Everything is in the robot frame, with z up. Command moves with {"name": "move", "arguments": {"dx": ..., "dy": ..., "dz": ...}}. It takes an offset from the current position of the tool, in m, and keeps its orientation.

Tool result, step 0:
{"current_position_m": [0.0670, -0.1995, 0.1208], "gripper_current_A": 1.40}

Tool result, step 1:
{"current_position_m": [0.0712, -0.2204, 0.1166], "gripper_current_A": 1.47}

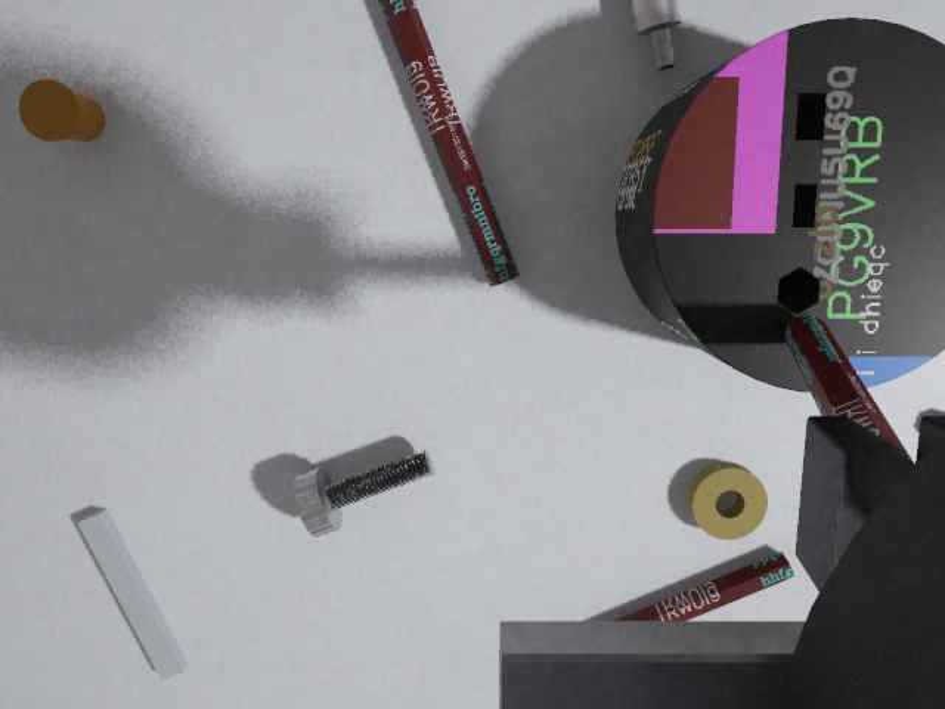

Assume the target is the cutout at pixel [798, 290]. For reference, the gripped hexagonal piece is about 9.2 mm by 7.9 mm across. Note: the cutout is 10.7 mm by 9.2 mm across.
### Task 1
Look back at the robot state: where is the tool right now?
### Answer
[0.0712, -0.2204, 0.1166]
